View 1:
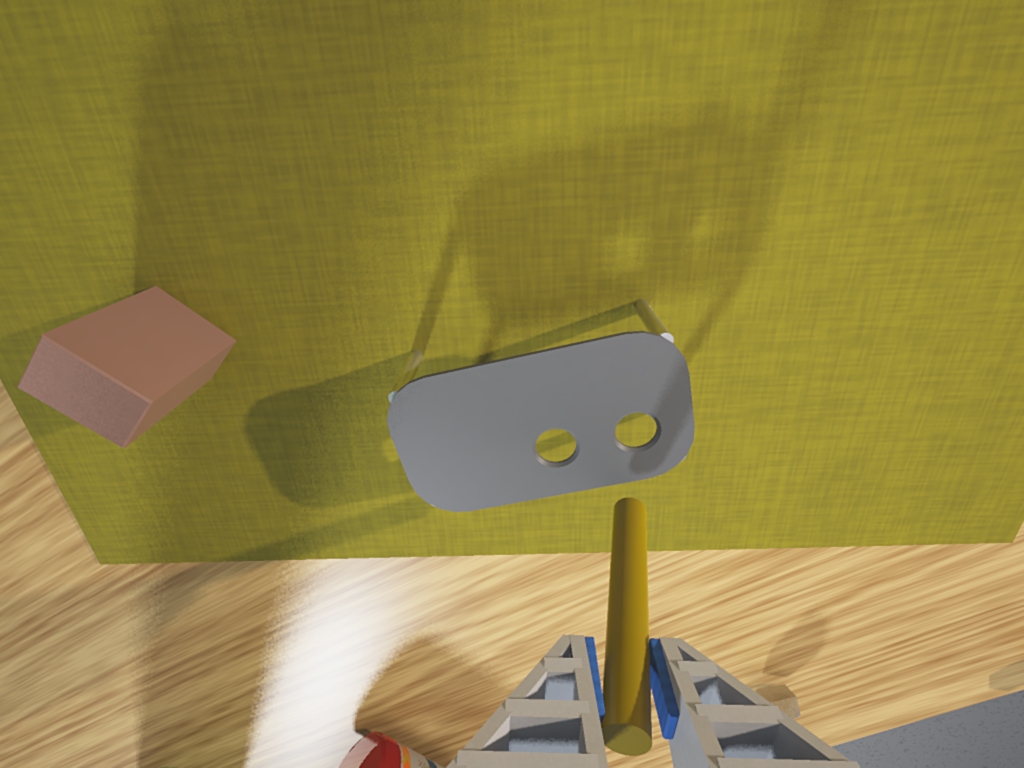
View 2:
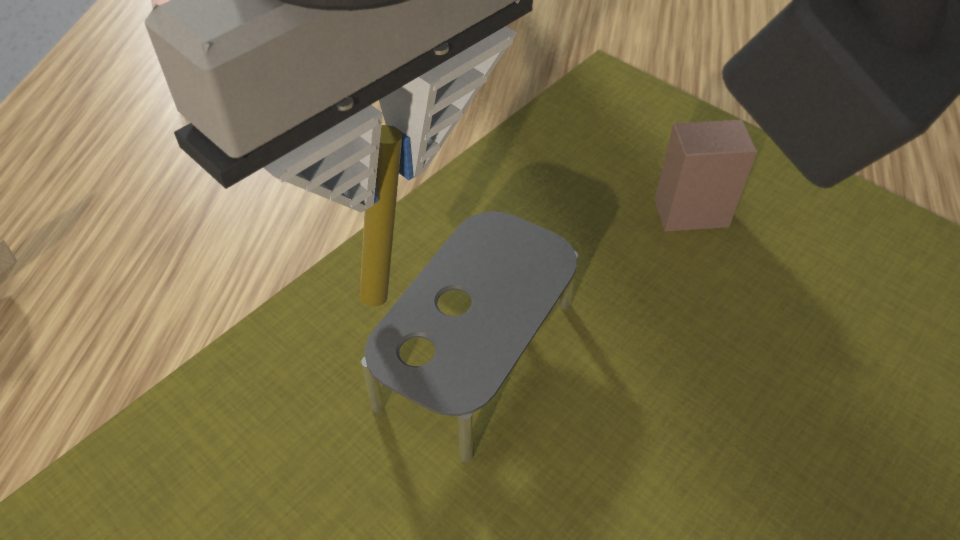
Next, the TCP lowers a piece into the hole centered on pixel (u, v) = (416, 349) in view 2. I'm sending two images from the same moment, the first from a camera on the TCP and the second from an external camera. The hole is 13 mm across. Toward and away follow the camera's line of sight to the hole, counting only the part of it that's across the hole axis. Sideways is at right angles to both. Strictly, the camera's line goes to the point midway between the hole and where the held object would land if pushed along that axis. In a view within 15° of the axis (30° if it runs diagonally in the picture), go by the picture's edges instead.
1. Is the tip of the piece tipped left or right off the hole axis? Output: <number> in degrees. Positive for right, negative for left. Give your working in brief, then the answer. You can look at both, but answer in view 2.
Tip at (373, 296)
50 mm back along its center line: (381, 187)
If it were straight, that would be at (357, 200)
The difference has a component of 26.0 px right
At about 3.16 px/mm, that's 26.0 / 3.16 = 8.2 mm
Its tail end leans asin(8.2 / 50) = 9° that way, so its tip points left
So: -9

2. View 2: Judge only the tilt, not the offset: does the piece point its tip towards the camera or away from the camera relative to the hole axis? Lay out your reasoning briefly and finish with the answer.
Tip at (373, 296)
50 mm back along its center line: (381, 187)
If it were straight, that would be at (357, 200)
The difference has a component of 12.3 px away from the camera
At about 2.22 px/mm, that's 12.3 / 2.22 = 5.5 mm
Its tail end leans asin(5.5 / 50) = 6° that way, so its tip points towards the camera
So: towards

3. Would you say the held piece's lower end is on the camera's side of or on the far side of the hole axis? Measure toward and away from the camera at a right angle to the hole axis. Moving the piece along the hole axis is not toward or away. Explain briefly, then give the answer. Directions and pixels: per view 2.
View 2: tip at (373, 296), hole at (416, 349)
View 1: tip at (629, 510), hole at (636, 432)
Let g be the gap along the axis, d the offset away from view 2's camera, and s the offset to the right in view 2
s ≈ -12.8 mm
In view 2 it looks 20.9 mm out along the axis: 0.55 g + 0.83 d + 0.03 s = 20.9
In view 1 it looks -10.8 mm across the axis (right is positive): -0.86 d - 0.51 s = -10.8
Solving: g = 8.3 mm, d = 20.1 mm
So: far side
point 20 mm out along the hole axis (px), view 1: (651, 470)
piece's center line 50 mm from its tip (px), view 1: (627, 649)
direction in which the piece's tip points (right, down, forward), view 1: [0.21, -0.43, 0.88]
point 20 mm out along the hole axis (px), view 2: (413, 316)
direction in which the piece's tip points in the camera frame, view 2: [-0.14, 0.73, 0.67]
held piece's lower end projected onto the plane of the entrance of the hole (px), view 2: (375, 309)
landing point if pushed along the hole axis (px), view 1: (625, 493)
